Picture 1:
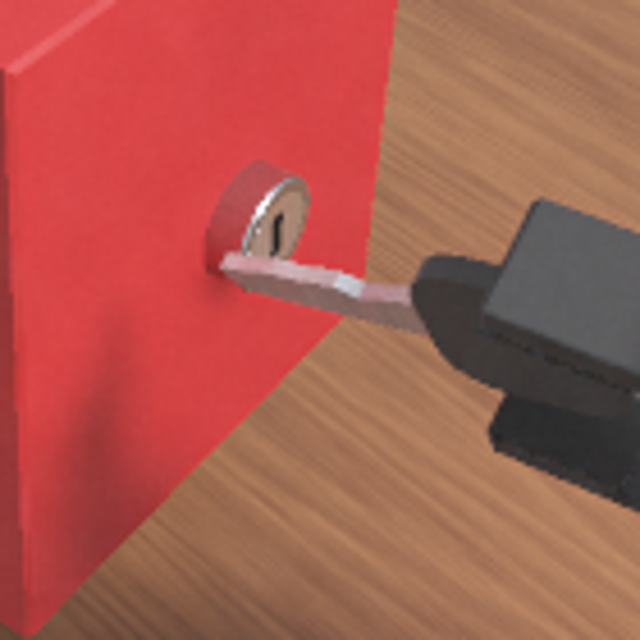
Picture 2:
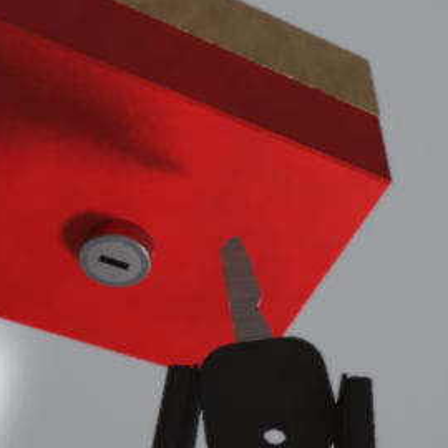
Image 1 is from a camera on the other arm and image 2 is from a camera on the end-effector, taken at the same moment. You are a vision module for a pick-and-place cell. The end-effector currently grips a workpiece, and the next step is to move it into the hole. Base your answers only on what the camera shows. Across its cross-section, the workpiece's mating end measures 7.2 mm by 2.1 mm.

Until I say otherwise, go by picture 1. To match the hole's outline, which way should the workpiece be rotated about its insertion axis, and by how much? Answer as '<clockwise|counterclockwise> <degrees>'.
clockwise 23
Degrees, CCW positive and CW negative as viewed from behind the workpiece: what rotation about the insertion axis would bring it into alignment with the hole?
-23°
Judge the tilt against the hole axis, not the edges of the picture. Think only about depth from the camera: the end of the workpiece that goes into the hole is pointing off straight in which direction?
Away from the camera
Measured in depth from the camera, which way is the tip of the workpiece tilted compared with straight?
Away from the camera
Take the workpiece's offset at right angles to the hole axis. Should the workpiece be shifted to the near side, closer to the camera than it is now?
No
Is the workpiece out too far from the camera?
No
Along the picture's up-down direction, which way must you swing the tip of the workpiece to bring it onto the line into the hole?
Upward
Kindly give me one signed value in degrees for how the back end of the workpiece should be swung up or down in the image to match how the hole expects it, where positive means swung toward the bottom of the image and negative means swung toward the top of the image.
+11°
